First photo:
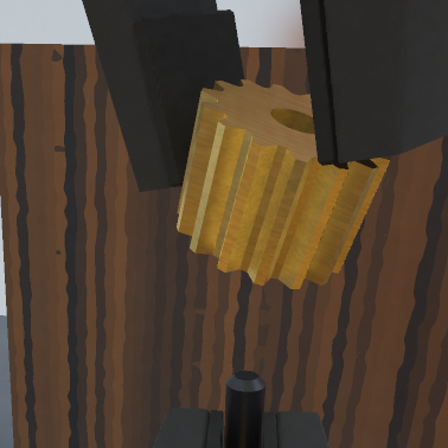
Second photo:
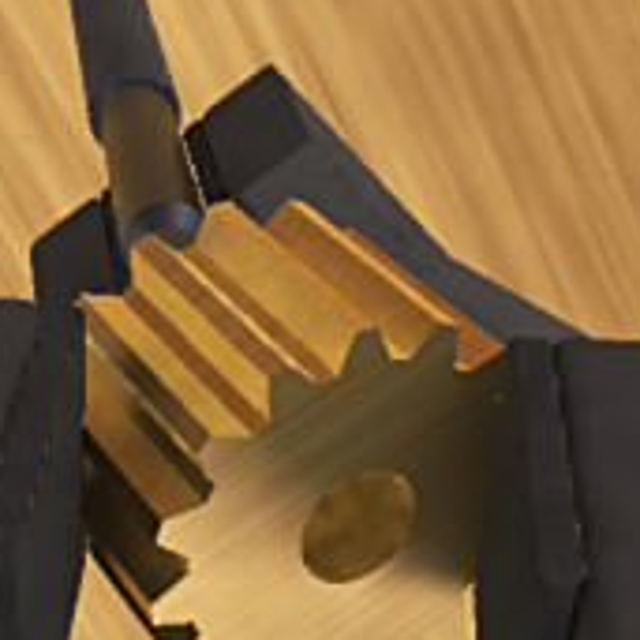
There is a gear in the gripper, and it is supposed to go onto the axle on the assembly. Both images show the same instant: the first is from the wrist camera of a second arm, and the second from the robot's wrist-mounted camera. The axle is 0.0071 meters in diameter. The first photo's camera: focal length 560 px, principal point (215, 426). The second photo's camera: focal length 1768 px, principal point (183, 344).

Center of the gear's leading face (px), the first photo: (260, 237)
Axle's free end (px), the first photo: (246, 375)
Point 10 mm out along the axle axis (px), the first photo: (249, 320)
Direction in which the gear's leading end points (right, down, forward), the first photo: [-0.23, 0.66, 0.72]
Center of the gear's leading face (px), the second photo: (220, 386)
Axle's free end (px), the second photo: (168, 251)
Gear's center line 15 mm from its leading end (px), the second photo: (339, 508)
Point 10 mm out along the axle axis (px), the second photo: (181, 303)
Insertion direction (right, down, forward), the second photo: [-0.10, -0.42, 0.90]
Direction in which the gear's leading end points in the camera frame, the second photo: [-0.45, -0.45, 0.77]
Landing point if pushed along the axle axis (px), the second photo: (184, 252)
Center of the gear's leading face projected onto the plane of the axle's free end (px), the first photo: (251, 377)
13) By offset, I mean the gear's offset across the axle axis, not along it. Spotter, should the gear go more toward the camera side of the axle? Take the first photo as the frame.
No
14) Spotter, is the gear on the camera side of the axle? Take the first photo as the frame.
Yes
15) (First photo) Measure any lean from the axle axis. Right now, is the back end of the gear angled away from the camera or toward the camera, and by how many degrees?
Toward the camera, 17 degrees
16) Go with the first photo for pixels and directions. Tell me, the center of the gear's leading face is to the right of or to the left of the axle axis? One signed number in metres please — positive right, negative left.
0.001
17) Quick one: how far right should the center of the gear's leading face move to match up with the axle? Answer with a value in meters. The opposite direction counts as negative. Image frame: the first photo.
-0.001
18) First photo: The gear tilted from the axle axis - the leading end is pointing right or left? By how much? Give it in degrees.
Left, 13 degrees
